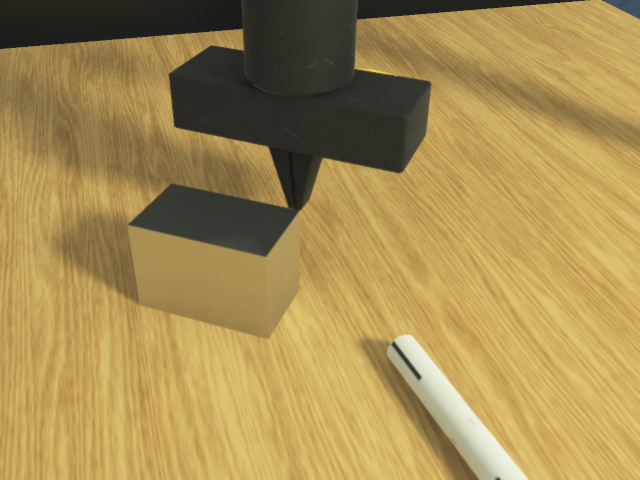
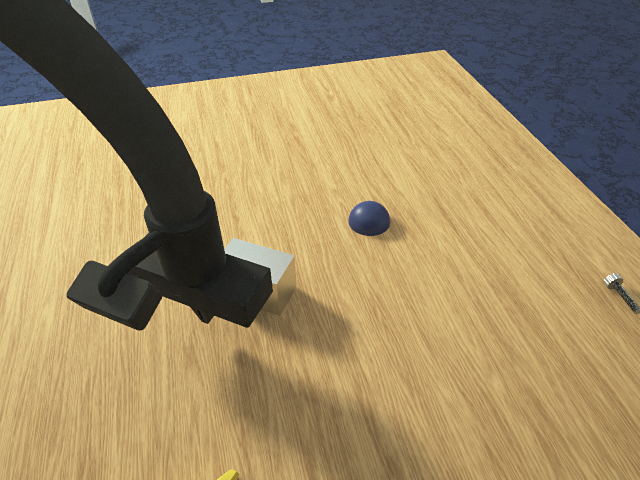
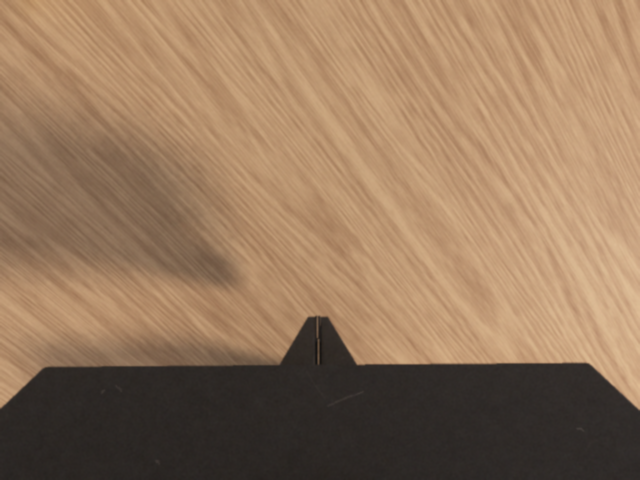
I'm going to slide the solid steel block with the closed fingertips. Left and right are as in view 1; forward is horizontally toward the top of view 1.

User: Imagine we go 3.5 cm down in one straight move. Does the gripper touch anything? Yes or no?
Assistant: Yes
